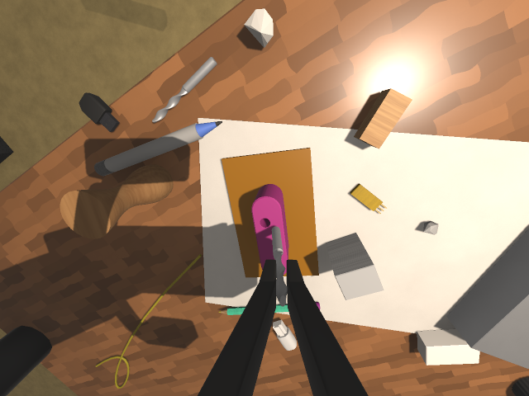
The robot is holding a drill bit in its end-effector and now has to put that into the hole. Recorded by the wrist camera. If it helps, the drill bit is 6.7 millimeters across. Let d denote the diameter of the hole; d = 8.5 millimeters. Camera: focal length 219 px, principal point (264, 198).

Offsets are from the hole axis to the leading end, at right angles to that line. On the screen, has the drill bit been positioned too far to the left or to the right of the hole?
It has been positioned too far to the right.
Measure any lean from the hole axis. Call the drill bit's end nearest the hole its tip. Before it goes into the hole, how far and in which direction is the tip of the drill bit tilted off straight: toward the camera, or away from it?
3° away from the camera
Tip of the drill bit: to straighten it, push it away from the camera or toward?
Toward
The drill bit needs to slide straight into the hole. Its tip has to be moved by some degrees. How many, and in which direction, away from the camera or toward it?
3 degrees, toward the camera.
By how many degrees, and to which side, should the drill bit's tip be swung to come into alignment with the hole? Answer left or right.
6 degrees, right
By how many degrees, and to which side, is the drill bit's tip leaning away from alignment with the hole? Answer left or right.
6 degrees, left
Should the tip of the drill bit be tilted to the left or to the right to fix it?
The tip should be tilted to the right.
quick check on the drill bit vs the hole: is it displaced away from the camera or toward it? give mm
away from the camera, 2.5 mm
